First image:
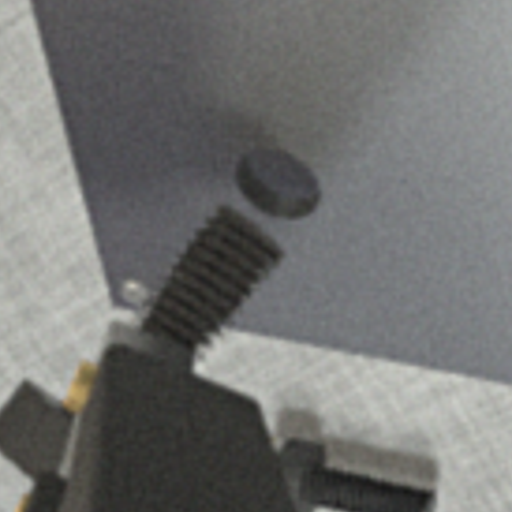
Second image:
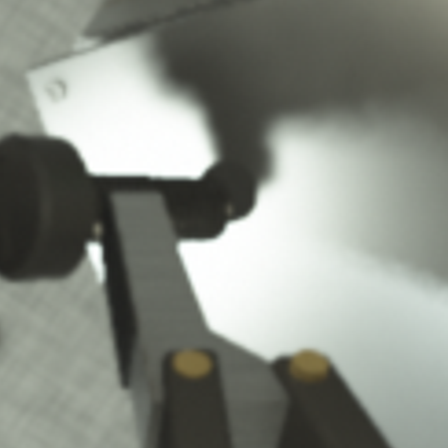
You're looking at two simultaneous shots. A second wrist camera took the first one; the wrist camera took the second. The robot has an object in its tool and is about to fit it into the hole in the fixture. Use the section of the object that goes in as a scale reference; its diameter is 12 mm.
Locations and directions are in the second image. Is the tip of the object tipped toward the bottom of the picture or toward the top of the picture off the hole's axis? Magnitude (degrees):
down, 11 degrees

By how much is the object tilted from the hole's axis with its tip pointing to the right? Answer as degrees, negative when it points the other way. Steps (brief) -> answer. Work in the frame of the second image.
Tip at [211, 209]
30 mm back along its center line: [69, 208]
If it were straight, that would be at [150, 277]
The difference has a component of 99.1 px to the left
At about 6.13 px/mm, that's 99.1 / 6.13 = 16.2 mm
Its rear end leans asin(16.2 / 30) = 33° that way, so its tip points to the right
Answer: 33
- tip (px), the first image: [252, 229]
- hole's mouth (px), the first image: [277, 184]
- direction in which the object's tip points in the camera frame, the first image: [0.62, -0.79, 0.04]
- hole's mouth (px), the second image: [227, 192]
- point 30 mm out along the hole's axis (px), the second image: [171, 254]
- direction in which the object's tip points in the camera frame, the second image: [0.88, -0.02, 0.48]
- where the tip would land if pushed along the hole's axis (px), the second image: [227, 192]
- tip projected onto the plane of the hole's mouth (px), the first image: [277, 184]
